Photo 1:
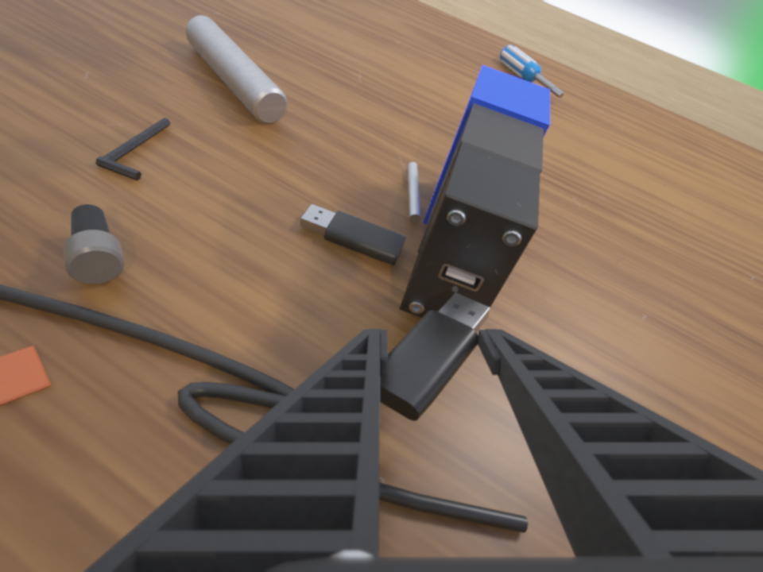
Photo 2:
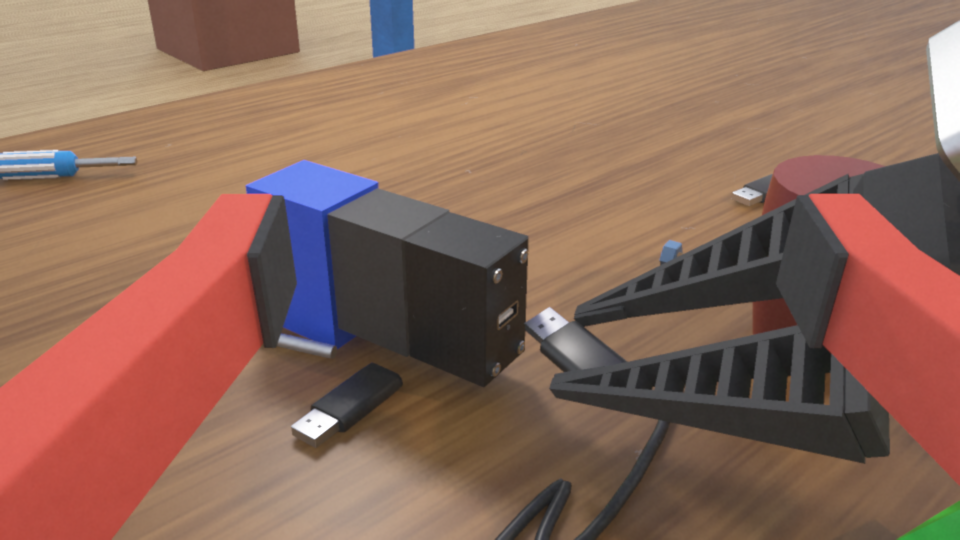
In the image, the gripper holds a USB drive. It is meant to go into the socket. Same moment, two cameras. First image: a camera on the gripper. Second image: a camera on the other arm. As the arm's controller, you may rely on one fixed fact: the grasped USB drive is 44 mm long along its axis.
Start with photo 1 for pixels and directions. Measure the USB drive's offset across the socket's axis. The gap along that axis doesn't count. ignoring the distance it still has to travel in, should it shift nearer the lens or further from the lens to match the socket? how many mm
nearer the lens, 2.3 mm

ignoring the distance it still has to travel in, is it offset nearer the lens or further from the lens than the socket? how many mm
further from the lens, 2.3 mm

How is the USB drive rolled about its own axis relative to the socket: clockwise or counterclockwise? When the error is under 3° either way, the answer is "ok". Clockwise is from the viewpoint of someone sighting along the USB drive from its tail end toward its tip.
counterclockwise

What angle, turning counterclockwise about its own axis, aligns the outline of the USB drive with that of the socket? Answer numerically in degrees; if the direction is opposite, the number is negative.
-15
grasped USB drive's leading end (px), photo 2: [537, 318]
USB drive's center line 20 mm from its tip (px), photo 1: [439, 343]
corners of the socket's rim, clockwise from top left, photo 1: [445, 265], [481, 279], [475, 289], [440, 276]
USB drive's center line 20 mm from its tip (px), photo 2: [573, 348]
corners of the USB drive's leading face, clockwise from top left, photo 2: [523, 322], [549, 306], [550, 315], [525, 331]
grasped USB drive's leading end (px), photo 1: [471, 304]
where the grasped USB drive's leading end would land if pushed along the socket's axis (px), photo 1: [475, 286]
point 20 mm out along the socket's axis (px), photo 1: [451, 319]
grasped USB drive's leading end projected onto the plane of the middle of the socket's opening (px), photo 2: [515, 311]
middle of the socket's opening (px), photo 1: [460, 277]
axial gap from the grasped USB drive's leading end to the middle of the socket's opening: 9.3 mm

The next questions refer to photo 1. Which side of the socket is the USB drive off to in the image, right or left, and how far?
Right, 5.1 mm

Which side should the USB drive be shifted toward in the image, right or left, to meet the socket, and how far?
Left, 5.1 mm
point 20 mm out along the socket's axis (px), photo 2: [555, 332]

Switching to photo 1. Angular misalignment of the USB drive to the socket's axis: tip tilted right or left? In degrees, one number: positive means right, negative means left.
21
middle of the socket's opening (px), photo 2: [508, 315]

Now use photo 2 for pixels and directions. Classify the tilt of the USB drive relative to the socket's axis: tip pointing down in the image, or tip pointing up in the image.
up

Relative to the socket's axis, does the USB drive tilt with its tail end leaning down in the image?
yes
